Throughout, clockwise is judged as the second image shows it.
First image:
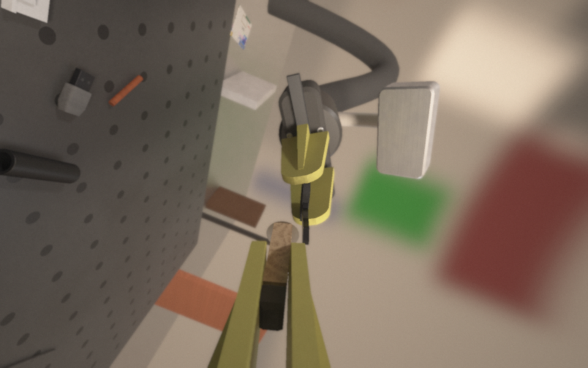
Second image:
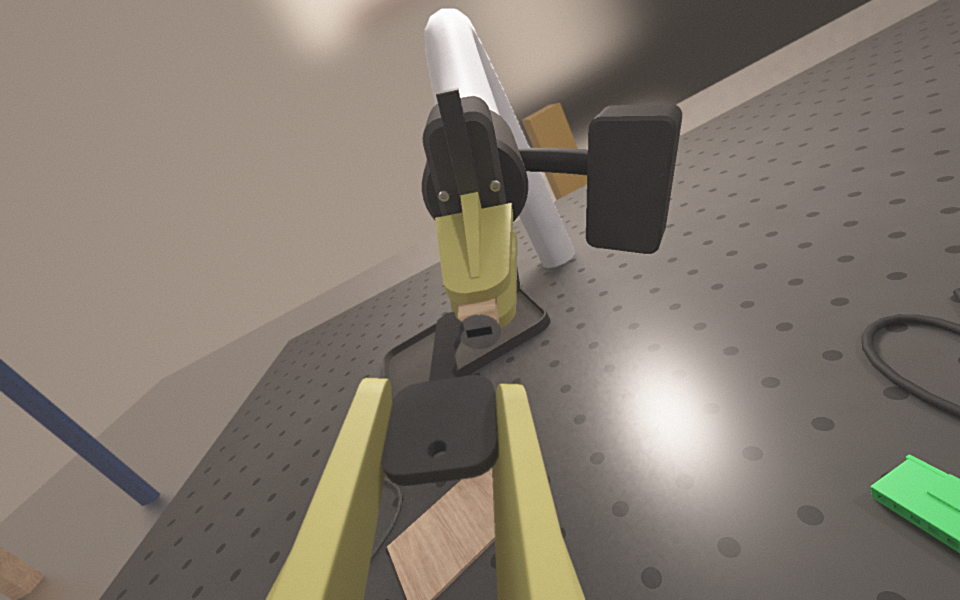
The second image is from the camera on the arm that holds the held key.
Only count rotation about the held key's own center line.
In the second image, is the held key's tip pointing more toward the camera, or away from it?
Away

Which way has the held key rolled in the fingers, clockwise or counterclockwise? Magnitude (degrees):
Counterclockwise, 16 deg
